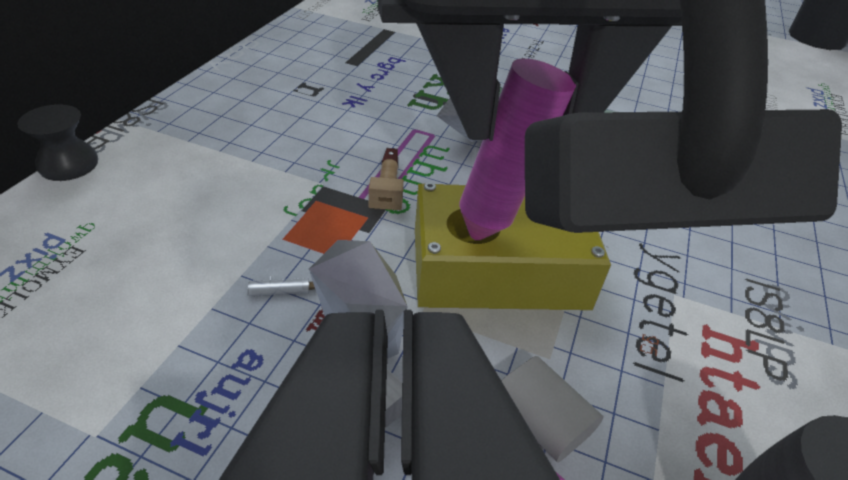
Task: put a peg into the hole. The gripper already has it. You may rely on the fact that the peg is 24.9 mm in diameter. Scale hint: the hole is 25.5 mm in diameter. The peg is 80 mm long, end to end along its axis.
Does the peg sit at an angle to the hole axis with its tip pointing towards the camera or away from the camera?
Towards

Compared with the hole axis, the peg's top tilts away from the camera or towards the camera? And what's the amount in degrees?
Away, 4°

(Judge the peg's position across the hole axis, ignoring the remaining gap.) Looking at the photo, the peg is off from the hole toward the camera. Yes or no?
Yes

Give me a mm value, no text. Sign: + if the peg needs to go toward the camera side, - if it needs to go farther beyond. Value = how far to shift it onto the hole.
-8.0

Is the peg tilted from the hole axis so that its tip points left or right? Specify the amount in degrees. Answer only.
Left, 10°

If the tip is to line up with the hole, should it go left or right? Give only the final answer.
Left

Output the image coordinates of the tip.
(475, 236)

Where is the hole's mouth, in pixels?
(473, 225)

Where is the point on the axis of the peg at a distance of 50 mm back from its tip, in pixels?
(514, 143)

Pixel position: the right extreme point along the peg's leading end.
(481, 237)

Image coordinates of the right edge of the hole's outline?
(500, 229)

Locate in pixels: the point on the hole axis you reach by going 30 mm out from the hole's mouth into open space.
(482, 172)

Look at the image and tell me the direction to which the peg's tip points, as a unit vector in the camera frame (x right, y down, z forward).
[-0.26, 0.74, 0.63]

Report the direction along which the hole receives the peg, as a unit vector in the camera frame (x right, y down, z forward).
[-0.07, 0.73, 0.68]

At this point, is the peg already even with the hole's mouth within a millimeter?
Yes

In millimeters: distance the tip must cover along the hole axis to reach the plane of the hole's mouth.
0.7 mm

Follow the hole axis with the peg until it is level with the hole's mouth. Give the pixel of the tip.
(475, 237)
